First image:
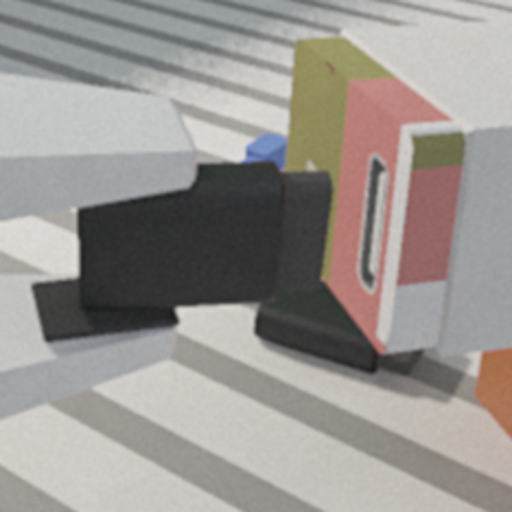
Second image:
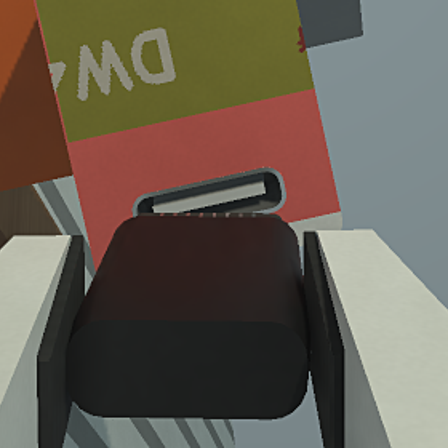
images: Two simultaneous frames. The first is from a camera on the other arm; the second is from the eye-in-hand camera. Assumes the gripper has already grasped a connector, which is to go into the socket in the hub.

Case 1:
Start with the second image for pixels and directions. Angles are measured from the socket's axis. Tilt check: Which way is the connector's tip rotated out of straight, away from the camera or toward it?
The tip is rotated 8.9° away from the camera.

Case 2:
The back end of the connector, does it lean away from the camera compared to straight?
No

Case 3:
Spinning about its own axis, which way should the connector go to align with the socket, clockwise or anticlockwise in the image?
It should go anticlockwise.

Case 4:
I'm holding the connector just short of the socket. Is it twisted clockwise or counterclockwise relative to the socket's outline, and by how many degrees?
Clockwise, 11.8 degrees.

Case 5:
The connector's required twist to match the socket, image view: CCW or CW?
CCW

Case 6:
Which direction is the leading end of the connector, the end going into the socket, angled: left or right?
right

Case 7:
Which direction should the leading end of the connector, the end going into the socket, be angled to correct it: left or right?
left
